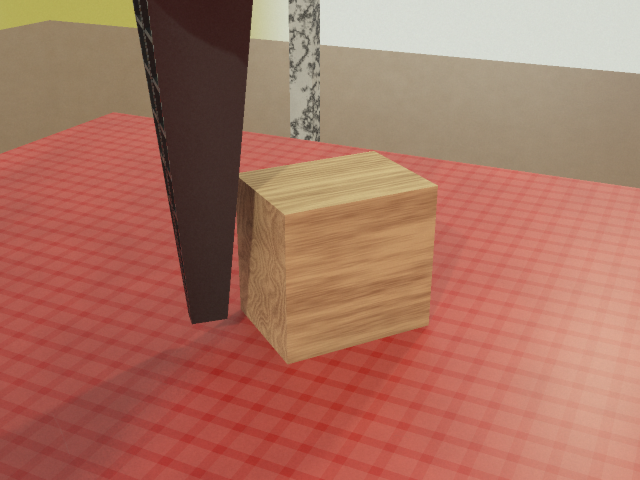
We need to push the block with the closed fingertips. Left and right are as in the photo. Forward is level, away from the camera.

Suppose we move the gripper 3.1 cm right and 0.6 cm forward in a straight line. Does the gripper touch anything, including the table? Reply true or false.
true
